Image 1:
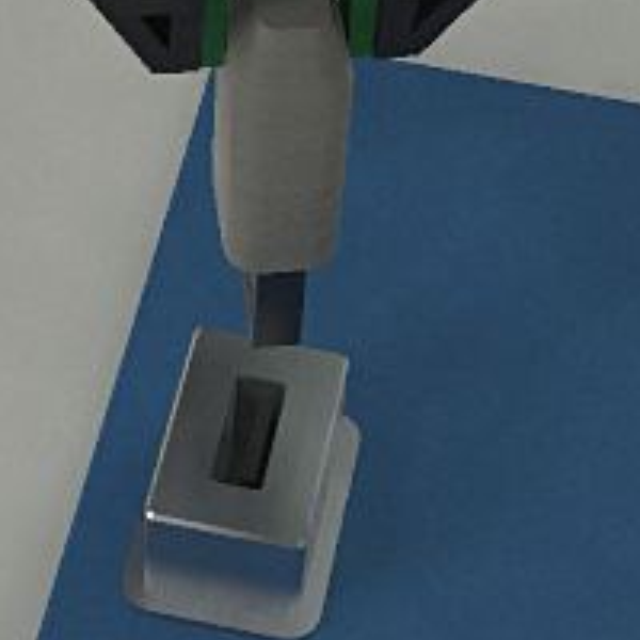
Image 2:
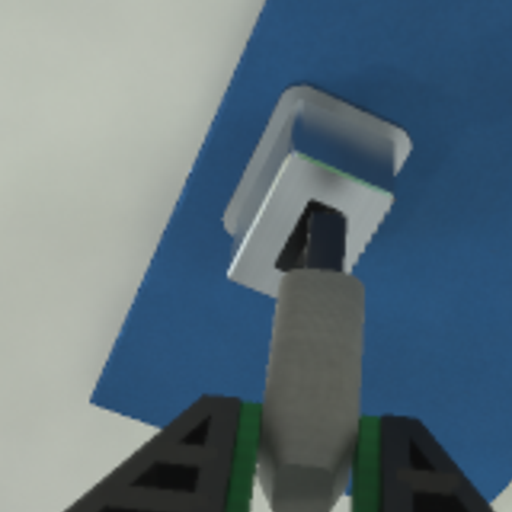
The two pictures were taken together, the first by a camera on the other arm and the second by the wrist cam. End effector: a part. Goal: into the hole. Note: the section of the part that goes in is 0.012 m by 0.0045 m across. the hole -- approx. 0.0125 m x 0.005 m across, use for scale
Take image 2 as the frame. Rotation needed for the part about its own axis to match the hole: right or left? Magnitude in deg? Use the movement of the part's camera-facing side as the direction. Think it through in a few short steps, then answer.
Across its leading end, its midline runs from (305, 251) to (342, 255)
Matched to the hole, that would run from (307, 246) to (340, 260)
So it's rolled about 19° left
So: 19° right
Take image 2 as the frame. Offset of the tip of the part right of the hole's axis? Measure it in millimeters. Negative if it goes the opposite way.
+2.3
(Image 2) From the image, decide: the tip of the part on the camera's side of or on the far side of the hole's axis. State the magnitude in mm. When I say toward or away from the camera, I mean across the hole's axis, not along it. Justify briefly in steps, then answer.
Image 2: leading end at (324, 253), hole at (307, 240)
Image 1: leading end at (267, 296), hole at (249, 431)
Let g be the gap along the axis, d the offset away from image 2's camera, and s the offset to the right in image 2
s ≈ 2.3 mm
In image 2 it looks 1.3 mm out along the axis: 0.59 g + 0.81 d - 0.01 s = 1.3
In image 1 it looks 12.5 mm out along the axis: 0.57 g - 0.8 d + 0.17 s = 12.5
Solving: g = 11.6 mm, d = -6.8 mm
So: 6.8 mm to the camera's side
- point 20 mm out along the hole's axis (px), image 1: (257, 301)
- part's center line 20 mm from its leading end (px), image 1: (277, 153)
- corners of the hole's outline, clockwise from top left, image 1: (236, 374), (288, 384), (261, 491), (208, 480)
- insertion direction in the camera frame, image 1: [-0.02, 0.64, 0.77]
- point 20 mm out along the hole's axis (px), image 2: (297, 338)
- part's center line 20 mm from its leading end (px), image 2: (314, 362)
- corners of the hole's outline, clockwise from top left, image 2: (310, 197), (344, 212), (305, 280), (272, 267)
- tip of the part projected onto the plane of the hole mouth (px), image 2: (328, 199)
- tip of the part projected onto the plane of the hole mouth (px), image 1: (261, 371)
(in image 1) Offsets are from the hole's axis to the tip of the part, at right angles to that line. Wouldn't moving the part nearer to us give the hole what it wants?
Yes
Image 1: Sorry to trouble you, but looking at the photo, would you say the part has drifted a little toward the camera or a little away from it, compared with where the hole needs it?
away
